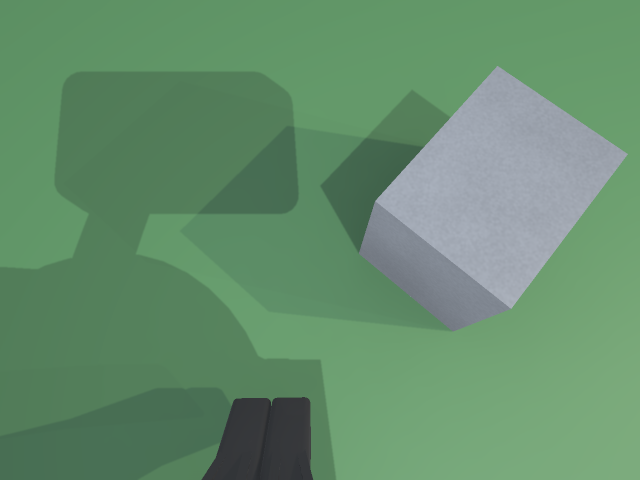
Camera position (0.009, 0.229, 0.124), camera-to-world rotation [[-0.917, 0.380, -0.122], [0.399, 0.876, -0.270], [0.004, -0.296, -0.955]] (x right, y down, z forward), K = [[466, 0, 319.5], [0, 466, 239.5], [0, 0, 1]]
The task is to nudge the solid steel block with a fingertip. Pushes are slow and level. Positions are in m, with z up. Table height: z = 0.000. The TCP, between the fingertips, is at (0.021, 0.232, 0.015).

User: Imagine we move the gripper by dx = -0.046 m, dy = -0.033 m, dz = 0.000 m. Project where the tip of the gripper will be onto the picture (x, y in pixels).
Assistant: (396, 210)

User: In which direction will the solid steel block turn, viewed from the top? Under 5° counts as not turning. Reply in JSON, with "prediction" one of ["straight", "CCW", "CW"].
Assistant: {"prediction": "CW"}
